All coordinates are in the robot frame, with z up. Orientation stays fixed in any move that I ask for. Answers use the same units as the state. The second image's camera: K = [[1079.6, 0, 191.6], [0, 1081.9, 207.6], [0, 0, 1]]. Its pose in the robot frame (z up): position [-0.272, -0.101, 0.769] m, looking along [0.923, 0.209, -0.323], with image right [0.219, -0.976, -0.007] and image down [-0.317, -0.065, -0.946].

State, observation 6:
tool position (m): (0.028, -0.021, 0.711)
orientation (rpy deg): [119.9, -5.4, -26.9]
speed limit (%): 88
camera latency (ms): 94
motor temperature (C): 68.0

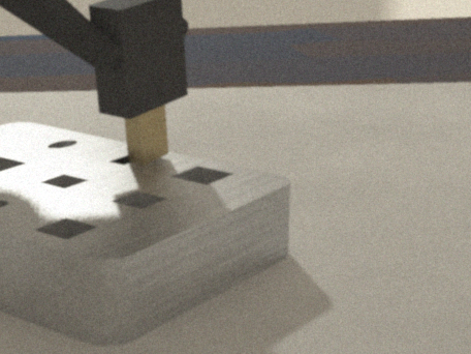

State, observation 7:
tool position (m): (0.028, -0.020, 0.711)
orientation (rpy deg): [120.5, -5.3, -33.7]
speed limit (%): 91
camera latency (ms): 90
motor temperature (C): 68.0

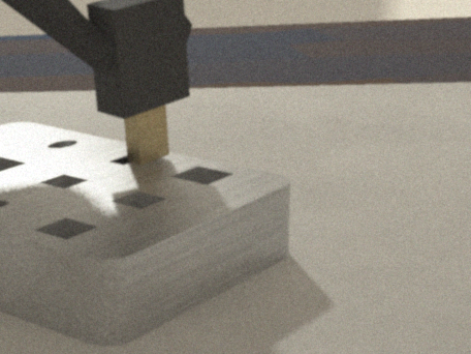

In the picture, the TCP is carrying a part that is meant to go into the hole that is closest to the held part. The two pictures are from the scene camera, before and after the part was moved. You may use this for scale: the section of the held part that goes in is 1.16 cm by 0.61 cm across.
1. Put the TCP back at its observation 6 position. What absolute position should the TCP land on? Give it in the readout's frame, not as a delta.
(0.028, -0.021, 0.711)
